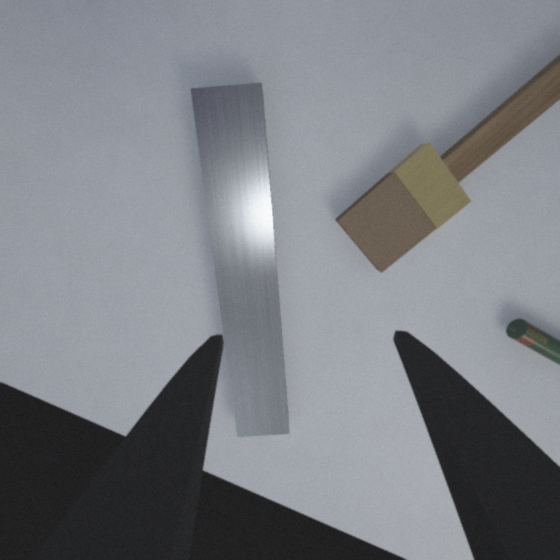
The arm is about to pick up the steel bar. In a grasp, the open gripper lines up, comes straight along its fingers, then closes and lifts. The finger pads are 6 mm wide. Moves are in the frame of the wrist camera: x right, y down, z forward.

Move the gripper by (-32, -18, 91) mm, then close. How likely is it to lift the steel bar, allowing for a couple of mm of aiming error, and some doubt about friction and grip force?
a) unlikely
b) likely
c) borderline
b

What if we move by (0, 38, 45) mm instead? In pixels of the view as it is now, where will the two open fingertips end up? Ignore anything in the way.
(238, 393) and (363, 390)

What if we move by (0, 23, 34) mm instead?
(235, 370) and (369, 367)

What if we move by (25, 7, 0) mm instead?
(286, 355) and (457, 351)

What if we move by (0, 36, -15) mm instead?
(215, 450) and (410, 447)
